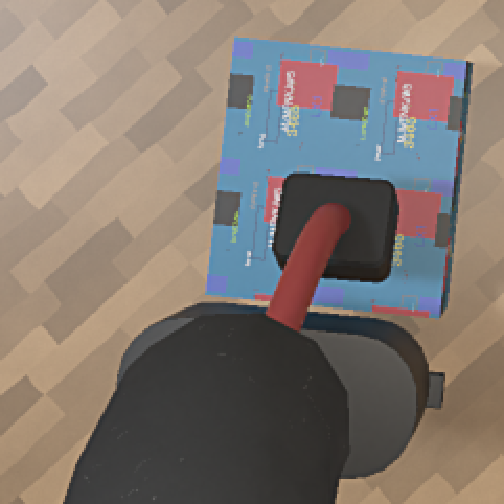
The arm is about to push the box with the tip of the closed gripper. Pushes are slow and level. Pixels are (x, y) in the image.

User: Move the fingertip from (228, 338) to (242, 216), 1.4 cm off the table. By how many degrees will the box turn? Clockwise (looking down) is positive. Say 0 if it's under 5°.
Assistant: 17
